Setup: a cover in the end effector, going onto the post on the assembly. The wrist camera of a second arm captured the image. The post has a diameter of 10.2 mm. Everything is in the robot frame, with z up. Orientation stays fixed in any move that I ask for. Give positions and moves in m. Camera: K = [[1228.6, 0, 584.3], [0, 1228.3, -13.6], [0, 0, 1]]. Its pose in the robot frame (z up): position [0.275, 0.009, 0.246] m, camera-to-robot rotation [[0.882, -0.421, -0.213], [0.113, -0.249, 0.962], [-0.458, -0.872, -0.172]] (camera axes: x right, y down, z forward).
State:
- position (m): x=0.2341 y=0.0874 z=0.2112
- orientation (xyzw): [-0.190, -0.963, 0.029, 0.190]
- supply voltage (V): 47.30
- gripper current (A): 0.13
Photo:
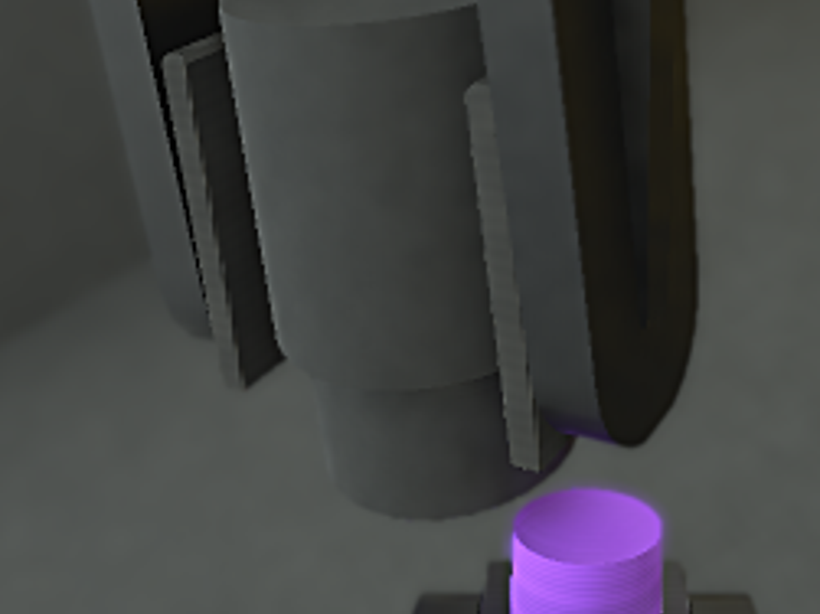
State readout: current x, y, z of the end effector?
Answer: x=0.2341 y=0.0874 z=0.2112
